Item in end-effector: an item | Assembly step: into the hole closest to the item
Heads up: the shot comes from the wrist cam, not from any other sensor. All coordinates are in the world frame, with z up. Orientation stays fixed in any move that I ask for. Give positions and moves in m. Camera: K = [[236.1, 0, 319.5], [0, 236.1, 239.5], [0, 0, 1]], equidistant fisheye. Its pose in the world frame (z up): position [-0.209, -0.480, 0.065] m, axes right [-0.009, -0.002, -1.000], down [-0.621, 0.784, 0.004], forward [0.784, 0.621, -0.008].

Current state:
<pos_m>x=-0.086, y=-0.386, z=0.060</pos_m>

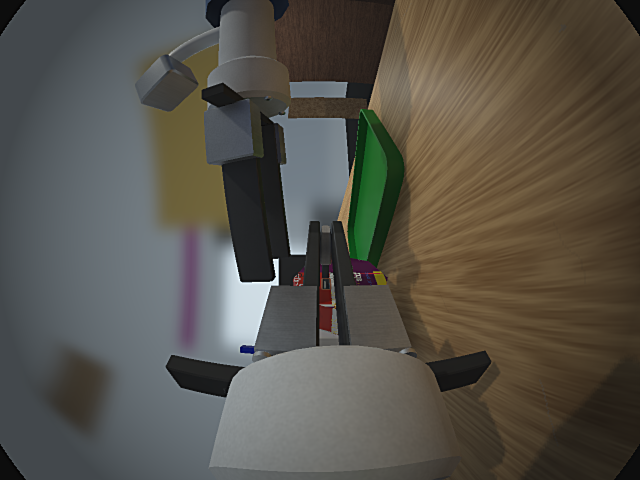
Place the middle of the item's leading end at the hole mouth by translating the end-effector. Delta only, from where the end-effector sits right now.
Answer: x=0.001, y=0.012, z=-0.001
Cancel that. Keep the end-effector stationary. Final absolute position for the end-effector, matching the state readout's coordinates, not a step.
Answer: x=-0.086, y=-0.386, z=0.060
